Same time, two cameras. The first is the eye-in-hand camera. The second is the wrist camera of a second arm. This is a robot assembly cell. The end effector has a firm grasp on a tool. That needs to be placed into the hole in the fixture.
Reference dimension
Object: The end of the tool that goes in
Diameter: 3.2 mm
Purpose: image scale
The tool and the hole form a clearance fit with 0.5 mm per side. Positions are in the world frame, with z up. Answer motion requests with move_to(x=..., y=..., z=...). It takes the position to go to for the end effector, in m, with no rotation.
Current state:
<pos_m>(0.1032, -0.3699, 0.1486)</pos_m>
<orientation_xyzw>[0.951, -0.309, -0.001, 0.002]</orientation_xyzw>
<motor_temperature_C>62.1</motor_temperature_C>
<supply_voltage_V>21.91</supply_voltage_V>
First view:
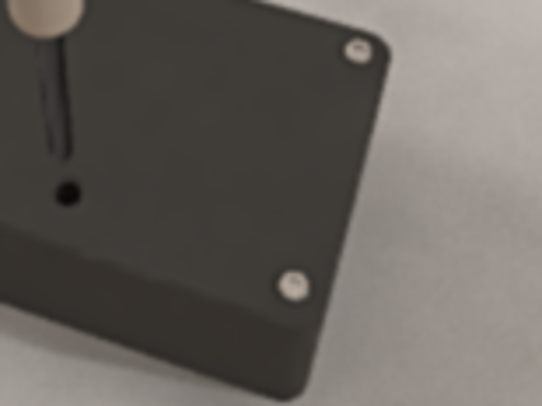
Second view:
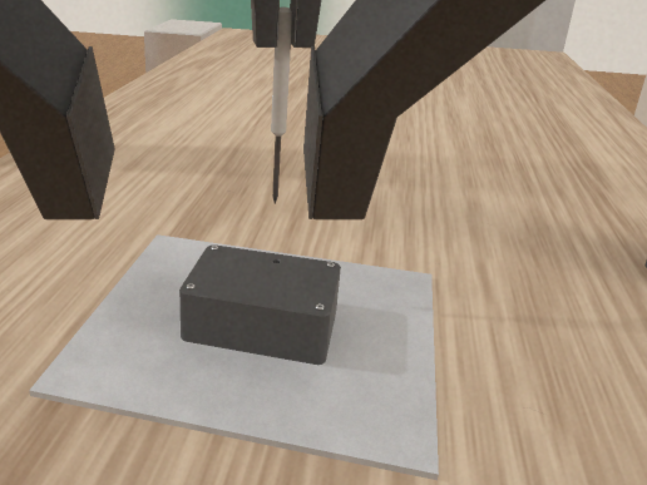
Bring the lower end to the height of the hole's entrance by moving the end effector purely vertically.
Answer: move_to(x=0.1032, y=-0.3699, z=0.1191)
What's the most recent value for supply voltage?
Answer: 21.91 V
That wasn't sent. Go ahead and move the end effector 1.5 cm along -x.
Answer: move_to(x=0.0882, y=-0.3699, z=0.1486)
